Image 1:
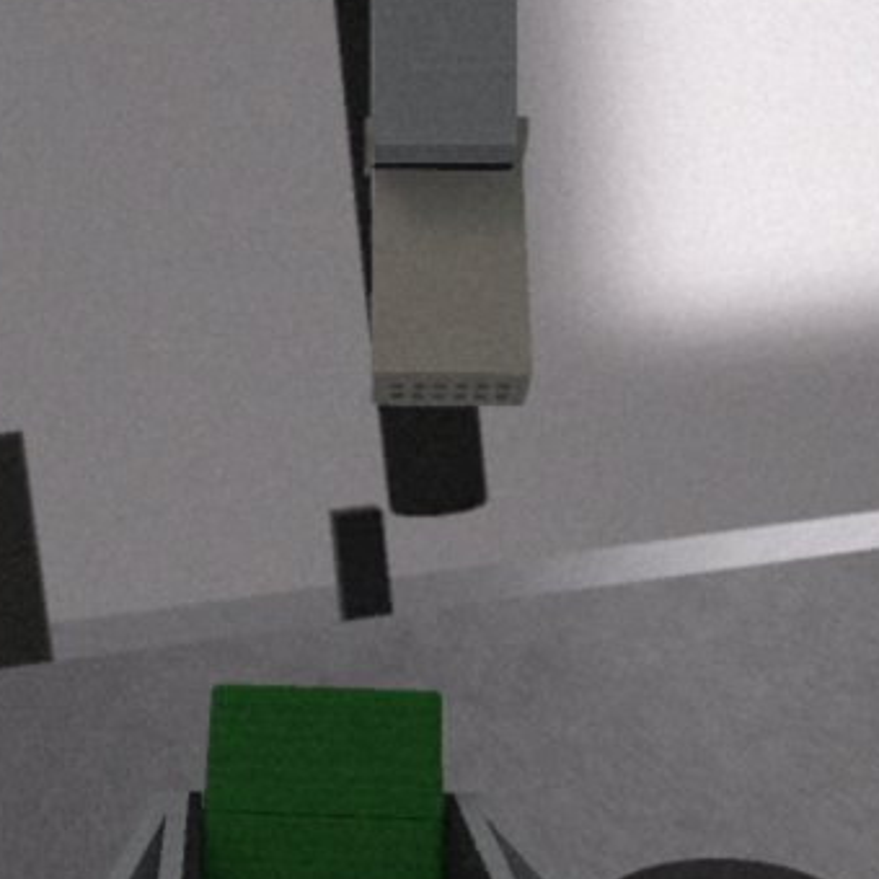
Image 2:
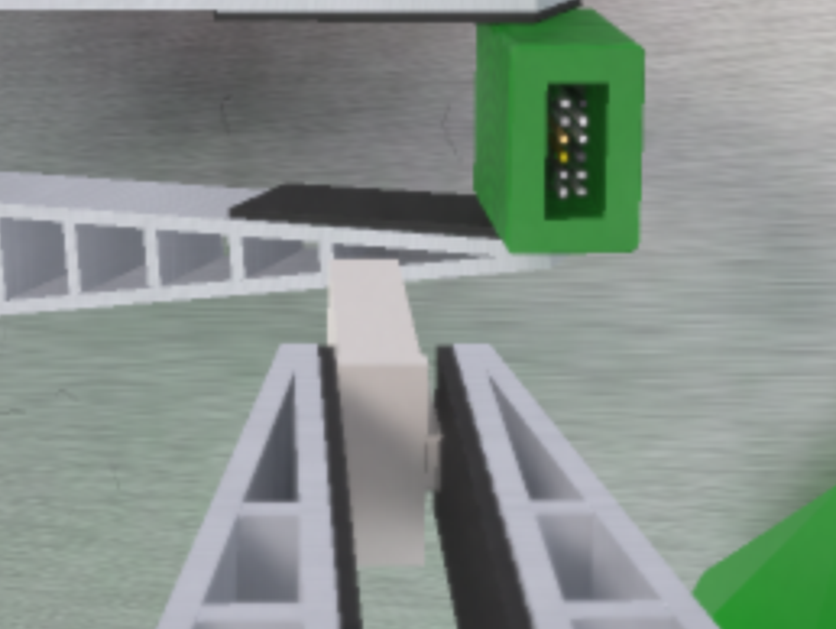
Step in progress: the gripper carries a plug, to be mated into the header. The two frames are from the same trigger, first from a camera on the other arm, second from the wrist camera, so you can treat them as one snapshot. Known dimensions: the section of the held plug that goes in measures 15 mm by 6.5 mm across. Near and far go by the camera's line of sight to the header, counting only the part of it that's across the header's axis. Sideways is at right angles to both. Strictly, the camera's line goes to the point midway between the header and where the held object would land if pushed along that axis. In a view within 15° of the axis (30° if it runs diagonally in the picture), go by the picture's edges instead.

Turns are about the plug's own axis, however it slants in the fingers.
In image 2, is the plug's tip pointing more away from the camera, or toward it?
Away
